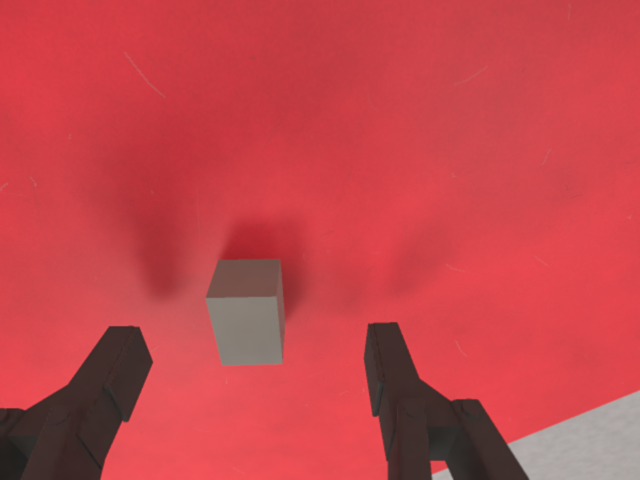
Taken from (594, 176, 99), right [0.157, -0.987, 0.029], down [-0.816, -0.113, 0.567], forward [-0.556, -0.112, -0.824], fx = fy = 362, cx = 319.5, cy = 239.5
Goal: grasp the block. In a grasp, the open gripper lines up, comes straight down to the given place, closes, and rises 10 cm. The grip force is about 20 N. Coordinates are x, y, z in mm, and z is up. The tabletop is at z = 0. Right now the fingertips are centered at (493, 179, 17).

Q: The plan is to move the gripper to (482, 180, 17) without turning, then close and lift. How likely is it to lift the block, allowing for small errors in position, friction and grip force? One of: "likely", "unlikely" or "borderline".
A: borderline

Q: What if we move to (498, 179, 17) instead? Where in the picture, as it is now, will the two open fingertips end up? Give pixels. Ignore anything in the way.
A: (145, 335) and (368, 332)

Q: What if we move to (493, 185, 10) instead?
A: (137, 327) and (346, 324)

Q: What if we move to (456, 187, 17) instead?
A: (137, 405) and (325, 401)
